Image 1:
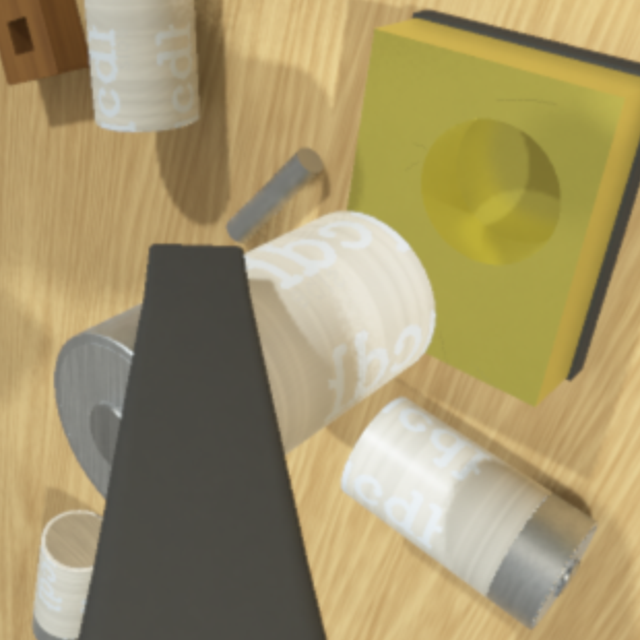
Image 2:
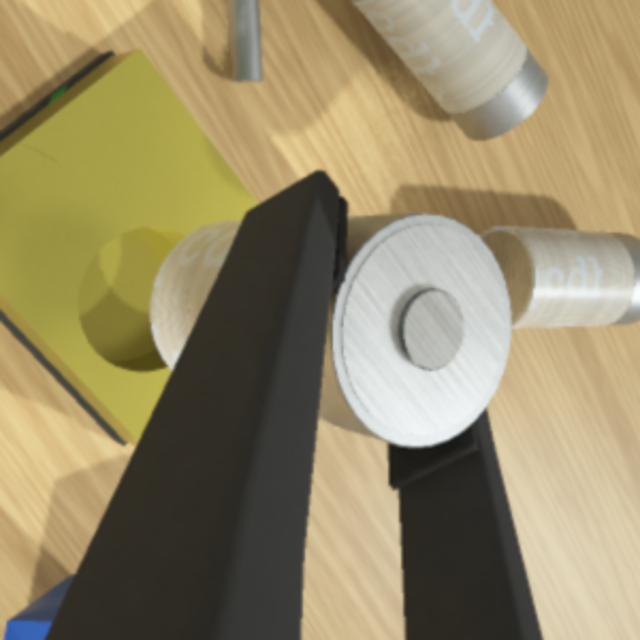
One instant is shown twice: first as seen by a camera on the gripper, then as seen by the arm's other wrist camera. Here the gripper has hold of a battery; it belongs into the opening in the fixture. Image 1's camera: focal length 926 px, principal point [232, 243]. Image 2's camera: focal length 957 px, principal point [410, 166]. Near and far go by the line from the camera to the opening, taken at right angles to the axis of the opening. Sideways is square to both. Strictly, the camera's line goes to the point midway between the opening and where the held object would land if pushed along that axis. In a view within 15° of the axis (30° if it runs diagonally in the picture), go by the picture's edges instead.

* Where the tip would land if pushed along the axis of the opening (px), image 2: [132, 283]
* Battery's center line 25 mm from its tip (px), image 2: [298, 313]
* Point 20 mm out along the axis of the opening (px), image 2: [186, 307]
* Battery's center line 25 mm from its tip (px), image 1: [277, 342]

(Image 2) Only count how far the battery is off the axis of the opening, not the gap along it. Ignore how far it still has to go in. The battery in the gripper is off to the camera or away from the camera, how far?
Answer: To the camera, 5.5 mm.

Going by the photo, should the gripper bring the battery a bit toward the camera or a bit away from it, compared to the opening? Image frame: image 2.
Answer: A bit away from the camera, 5.5 mm.
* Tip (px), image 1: [362, 292]
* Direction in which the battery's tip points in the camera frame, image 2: [-0.61, 0.06, 0.79]

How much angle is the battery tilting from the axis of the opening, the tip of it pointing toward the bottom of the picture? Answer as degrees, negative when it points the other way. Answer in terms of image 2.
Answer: 3

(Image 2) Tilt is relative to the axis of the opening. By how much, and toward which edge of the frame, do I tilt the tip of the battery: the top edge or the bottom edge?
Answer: 3° toward the top edge
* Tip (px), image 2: [231, 305]
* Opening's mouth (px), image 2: [150, 298]
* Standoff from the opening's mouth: 50.6 mm
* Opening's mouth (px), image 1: [487, 193]
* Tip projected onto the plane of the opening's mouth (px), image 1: [485, 218]
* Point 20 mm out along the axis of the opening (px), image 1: [443, 218]

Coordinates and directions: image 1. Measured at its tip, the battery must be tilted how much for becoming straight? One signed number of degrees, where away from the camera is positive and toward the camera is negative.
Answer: +3°

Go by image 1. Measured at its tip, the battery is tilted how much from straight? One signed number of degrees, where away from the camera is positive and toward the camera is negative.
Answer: -3°
